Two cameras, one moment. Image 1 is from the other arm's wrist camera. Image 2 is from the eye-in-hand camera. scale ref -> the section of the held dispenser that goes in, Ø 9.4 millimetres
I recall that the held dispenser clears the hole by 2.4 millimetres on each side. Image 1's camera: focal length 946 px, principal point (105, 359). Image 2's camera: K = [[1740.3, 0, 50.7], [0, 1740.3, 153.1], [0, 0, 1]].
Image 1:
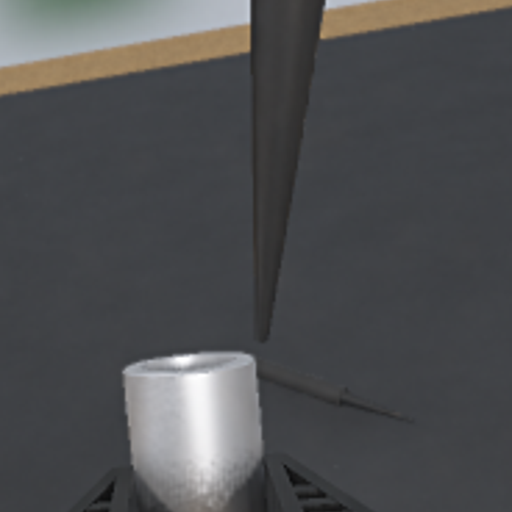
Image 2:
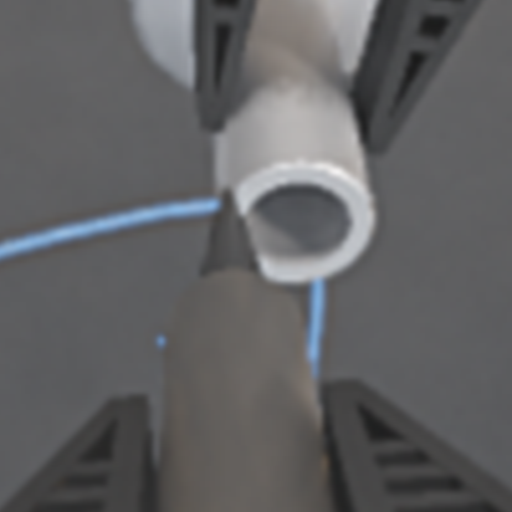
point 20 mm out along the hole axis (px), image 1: (175, 228)
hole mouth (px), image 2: (296, 225)
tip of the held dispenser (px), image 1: (261, 339)
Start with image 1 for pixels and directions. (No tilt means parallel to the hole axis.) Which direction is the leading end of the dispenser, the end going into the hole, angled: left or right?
left
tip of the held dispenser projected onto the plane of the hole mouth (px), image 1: (263, 360)
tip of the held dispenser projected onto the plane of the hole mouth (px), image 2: (226, 179)
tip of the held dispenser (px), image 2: (227, 194)
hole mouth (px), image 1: (188, 362)
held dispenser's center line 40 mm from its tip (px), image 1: (284, 48)
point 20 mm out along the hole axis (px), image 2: (312, 329)
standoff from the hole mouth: 3.1 mm
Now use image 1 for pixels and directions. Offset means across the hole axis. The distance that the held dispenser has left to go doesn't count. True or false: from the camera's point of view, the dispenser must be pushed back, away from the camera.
True
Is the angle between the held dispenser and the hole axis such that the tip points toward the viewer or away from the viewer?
away
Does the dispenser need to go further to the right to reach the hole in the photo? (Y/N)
N
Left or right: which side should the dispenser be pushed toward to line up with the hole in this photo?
left
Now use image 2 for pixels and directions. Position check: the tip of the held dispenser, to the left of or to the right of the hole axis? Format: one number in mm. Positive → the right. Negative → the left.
-8.2
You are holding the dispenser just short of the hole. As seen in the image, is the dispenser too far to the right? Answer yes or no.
No
